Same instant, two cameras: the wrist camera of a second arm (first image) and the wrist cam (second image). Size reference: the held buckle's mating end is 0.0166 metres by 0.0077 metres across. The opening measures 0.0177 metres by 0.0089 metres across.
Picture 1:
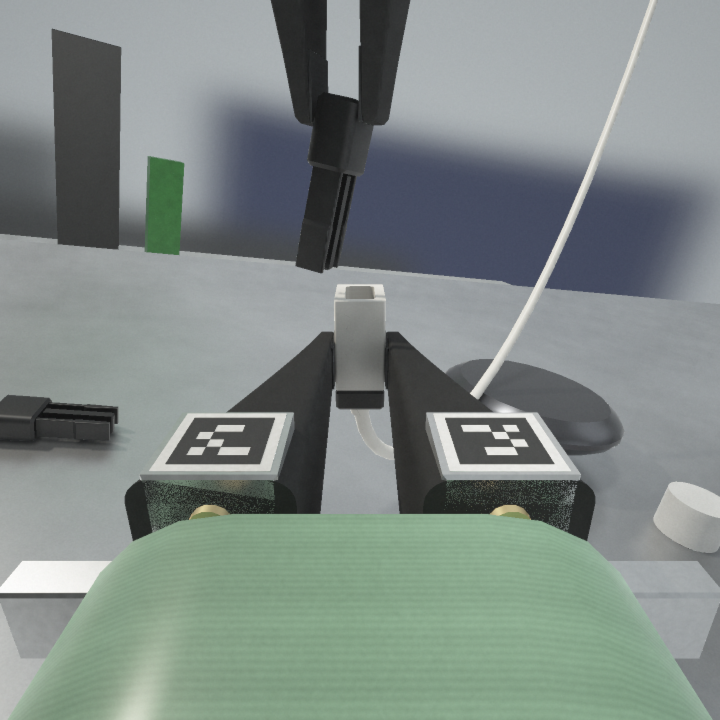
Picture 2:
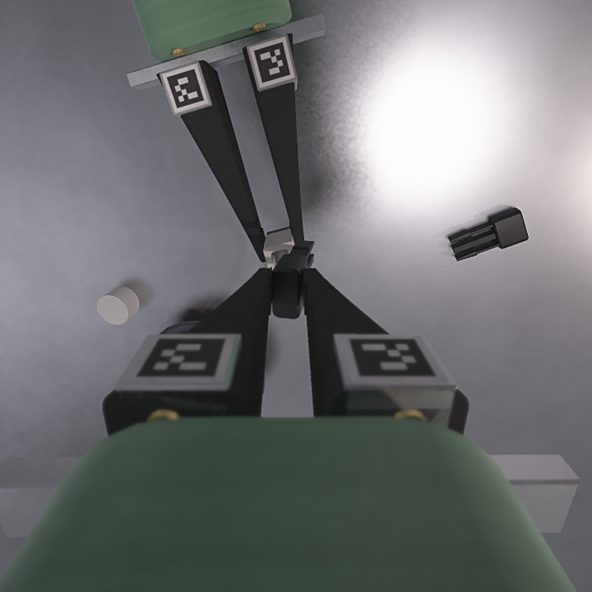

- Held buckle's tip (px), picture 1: [317, 266]
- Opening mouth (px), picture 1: [359, 292]
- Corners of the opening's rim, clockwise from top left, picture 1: [345, 286], [374, 286], [375, 299], [344, 299]
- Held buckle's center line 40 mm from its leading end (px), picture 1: [347, 112]
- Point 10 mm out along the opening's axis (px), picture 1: [359, 258]
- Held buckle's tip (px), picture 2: [305, 256]
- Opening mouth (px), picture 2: [283, 267]
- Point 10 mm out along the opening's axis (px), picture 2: [283, 274]
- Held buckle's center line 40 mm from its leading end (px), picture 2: [286, 292]
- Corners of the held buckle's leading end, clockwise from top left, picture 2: [297, 240], [314, 241], [313, 272], [297, 270]
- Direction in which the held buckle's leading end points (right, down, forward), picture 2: [0.20, -0.42, 0.88]
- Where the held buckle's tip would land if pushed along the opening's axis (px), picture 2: [305, 251]
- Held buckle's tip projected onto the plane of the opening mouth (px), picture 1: [318, 296]
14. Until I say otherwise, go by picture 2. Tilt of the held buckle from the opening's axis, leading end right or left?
Right
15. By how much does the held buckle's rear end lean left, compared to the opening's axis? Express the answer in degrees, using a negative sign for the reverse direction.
12
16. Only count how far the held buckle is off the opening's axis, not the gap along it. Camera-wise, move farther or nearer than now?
Farther
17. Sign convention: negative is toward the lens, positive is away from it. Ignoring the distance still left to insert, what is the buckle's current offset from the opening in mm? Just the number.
-8
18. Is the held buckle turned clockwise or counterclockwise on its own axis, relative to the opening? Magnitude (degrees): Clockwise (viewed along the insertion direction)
Clockwise, 15°
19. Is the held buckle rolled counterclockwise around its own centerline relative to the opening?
No
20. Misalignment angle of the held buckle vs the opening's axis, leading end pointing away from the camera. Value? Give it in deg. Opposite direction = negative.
-2
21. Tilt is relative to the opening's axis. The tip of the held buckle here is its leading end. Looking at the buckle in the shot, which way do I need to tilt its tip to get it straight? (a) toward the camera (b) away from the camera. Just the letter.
b
